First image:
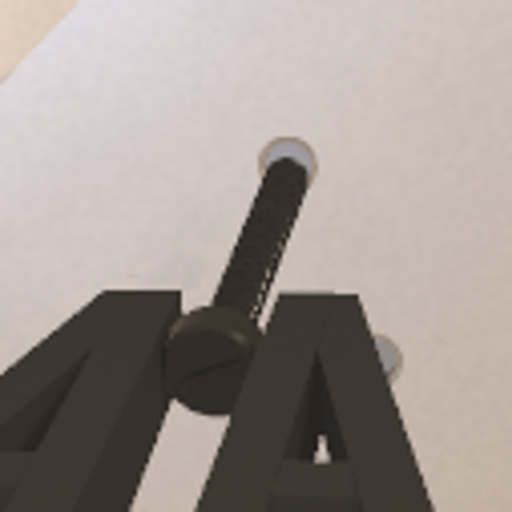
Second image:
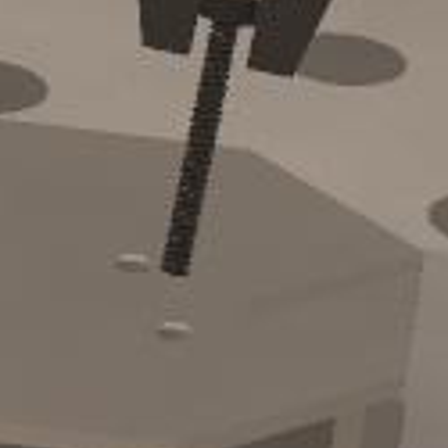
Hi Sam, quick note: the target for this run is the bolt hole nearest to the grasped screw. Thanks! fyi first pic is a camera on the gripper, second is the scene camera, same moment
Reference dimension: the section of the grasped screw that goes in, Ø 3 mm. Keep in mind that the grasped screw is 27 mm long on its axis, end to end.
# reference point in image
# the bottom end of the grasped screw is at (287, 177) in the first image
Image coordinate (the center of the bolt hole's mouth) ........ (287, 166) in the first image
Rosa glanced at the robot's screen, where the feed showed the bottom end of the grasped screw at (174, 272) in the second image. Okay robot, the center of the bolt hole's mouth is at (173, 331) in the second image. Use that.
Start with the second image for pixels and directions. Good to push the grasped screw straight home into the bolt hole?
Not yet. Tilt the grasped screw's rear end 6 deg to the left and 15 deg toward the viewer, pivoting on its tip. Then push it straight in.
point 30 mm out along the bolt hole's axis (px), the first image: (249, 235)
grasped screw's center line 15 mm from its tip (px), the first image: (249, 275)
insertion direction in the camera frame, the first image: [-0.01, -0.17, 0.99]
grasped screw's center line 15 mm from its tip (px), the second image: (205, 120)
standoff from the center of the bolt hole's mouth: 6 mm
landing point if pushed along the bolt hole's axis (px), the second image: (168, 331)
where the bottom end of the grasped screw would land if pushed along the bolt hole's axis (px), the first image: (294, 165)
